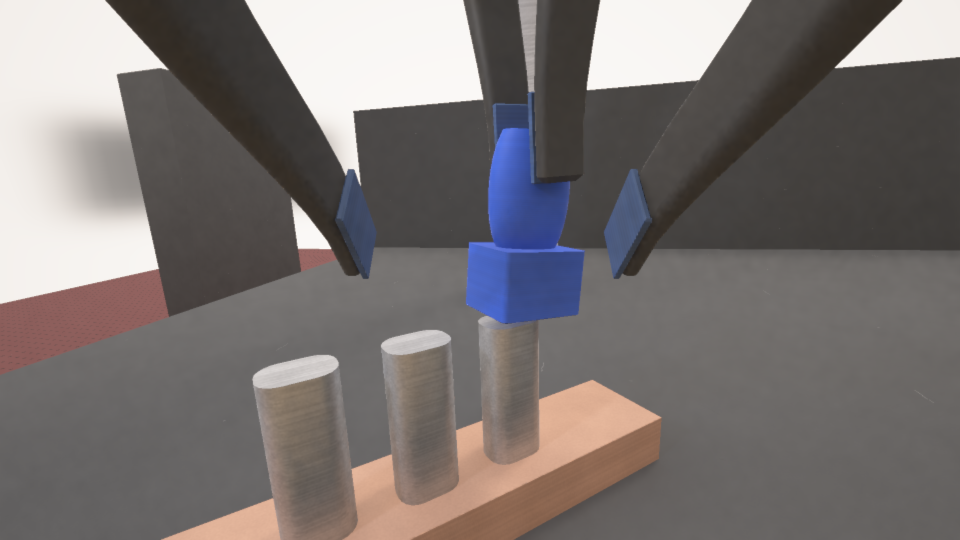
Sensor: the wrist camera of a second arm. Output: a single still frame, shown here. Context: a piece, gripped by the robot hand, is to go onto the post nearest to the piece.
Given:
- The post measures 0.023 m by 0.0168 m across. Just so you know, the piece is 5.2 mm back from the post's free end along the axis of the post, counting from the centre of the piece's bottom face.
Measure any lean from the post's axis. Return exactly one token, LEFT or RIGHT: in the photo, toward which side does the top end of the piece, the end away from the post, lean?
RIGHT
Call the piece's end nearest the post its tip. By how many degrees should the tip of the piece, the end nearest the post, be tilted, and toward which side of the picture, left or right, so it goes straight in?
5° to the right
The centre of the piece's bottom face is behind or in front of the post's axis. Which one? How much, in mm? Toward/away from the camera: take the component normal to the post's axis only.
4 mm in front
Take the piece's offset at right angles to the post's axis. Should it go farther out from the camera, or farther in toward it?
Farther out from the camera, 4 mm.
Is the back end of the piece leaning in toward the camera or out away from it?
away
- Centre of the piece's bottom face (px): (521, 309)
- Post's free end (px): (508, 319)
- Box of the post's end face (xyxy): [478, 310, 538, 329]
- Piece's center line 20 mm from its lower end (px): (525, 255)
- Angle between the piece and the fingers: 8 degrees
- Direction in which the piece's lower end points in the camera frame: [-0.06, 0.98, 0.17]
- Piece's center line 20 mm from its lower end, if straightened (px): (520, 256)
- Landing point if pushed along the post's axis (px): (521, 322)
